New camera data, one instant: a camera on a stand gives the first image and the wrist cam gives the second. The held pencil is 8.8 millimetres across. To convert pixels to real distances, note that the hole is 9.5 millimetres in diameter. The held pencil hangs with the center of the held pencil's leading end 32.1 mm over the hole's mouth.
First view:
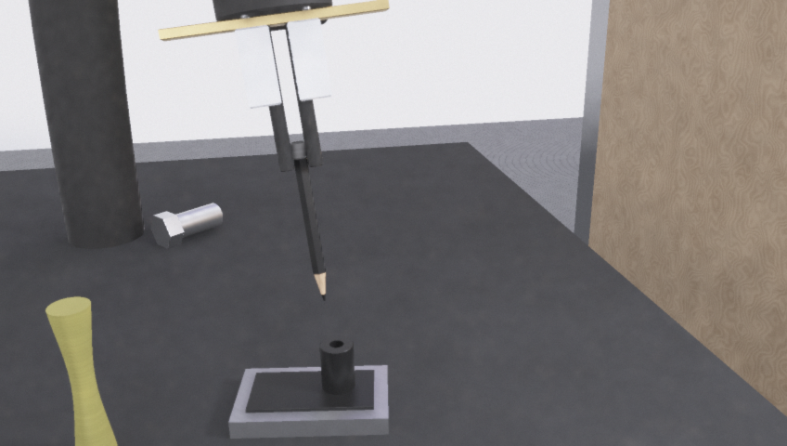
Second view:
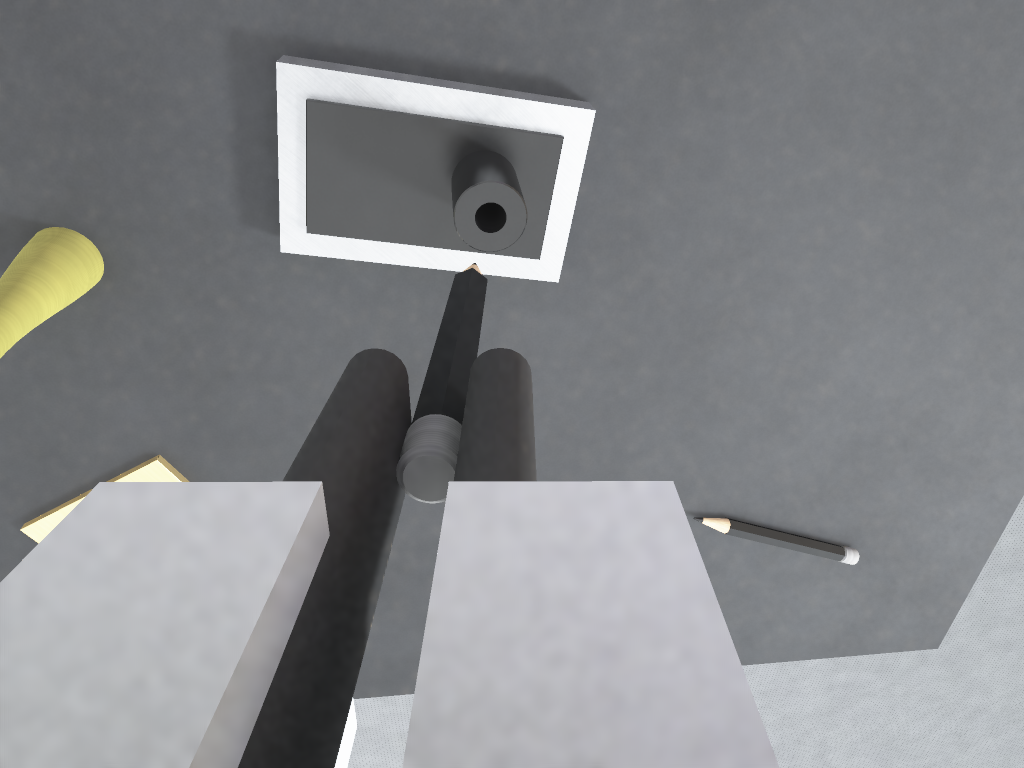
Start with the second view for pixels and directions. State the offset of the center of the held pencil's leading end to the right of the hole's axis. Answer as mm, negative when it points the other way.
-6.3
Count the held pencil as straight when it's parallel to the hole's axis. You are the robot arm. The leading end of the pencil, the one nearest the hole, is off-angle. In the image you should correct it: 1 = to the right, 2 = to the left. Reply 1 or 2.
2
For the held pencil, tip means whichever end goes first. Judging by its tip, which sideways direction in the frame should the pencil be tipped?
Left
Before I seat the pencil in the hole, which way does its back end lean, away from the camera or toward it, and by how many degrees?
Toward the camera, by 10 degrees.
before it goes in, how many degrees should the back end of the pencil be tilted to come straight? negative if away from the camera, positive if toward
-10°
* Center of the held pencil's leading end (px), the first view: (324, 300)
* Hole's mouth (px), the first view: (336, 344)
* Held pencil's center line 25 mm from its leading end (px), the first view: (317, 263)
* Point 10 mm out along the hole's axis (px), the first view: (335, 330)
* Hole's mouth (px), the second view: (490, 217)
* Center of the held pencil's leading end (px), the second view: (474, 264)
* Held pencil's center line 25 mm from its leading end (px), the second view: (468, 294)
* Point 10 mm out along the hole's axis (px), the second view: (493, 230)
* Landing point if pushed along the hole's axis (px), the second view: (469, 219)
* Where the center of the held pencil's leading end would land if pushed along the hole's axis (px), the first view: (326, 345)
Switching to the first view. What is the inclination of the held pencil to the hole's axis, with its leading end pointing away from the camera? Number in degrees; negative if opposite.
-9
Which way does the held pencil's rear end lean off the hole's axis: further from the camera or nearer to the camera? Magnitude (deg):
9 deg further
